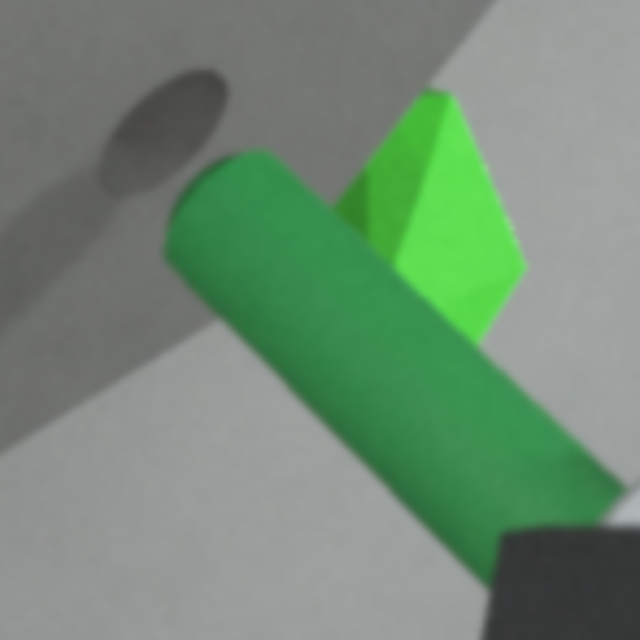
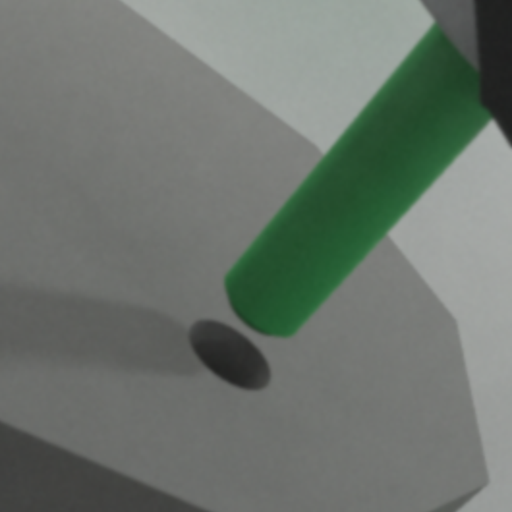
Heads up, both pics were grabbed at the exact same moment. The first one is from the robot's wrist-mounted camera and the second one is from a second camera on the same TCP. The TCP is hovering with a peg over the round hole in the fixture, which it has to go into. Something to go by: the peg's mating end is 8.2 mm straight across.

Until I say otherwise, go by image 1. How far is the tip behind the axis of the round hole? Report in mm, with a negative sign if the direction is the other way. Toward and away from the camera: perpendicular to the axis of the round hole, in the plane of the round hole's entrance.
-0.5
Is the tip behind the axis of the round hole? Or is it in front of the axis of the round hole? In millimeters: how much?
0.5 mm in front
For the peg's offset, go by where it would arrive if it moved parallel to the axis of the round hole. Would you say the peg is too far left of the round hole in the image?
Yes
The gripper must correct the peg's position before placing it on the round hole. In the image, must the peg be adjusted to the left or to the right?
To the right
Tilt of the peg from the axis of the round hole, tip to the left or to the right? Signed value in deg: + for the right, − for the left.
-2
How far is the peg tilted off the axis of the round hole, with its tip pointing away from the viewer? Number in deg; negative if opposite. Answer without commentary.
-1
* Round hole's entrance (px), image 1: (164, 133)
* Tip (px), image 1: (207, 195)
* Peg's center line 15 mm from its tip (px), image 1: (383, 368)
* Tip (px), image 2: (253, 313)
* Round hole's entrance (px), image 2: (231, 354)
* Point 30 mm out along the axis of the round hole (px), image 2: (425, 113)
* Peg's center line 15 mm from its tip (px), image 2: (352, 199)
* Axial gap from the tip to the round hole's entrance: 5.3 mm
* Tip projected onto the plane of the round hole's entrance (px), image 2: (224, 350)
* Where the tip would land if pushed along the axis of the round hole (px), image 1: (153, 138)
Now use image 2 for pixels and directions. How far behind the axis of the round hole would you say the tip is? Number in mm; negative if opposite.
-0.2
